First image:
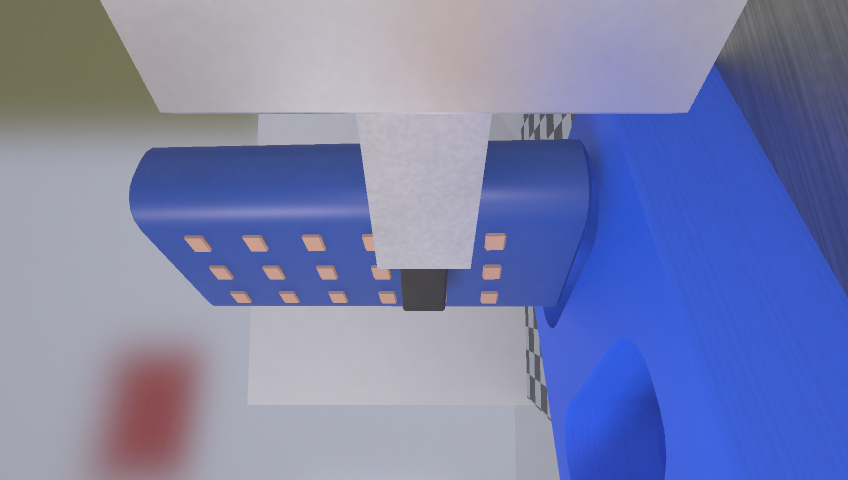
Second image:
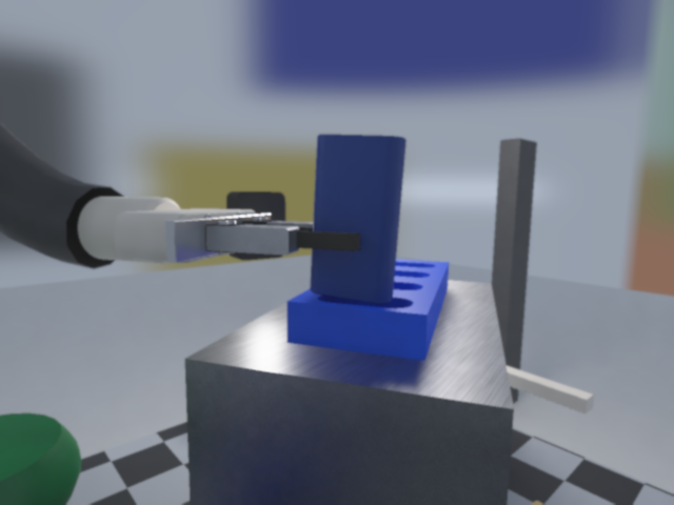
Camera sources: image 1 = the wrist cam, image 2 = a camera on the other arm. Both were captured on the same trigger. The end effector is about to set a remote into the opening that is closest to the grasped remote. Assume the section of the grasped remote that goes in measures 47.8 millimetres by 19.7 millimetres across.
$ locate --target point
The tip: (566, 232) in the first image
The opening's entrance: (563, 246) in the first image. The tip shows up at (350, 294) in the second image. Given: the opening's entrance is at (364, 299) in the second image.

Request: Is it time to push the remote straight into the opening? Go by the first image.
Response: No. Tilt the remote's back end 4 degrees toward the viewer, pivoting on its tip. Roll it 3 degrees anticlockwise, as seen from its back end. Shift the remote 3 mm toward the bottom of the picture and 9 mm away from the viewer. Then push it straight in.
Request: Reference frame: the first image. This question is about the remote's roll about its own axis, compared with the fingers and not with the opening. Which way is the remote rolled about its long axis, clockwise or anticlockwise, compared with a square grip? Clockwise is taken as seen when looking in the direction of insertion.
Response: clockwise
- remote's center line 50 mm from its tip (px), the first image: (346, 233)
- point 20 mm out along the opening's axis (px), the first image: (480, 246)
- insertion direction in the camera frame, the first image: [1.00, 0.00, 0.00]
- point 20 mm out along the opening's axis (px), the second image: (365, 264)
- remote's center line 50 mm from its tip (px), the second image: (356, 207)
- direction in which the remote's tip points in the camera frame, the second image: [-0.06, 0.98, 0.18]
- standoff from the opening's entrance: 2 mm
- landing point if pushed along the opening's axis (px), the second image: (350, 297)
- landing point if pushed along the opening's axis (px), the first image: (573, 232)
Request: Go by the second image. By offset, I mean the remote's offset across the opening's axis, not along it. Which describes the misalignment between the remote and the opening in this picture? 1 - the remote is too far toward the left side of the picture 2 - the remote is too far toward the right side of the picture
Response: 1
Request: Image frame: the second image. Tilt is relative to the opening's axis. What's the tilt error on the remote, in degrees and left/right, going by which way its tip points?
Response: 3° left
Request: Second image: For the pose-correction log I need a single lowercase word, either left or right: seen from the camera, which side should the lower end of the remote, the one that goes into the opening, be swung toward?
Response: right
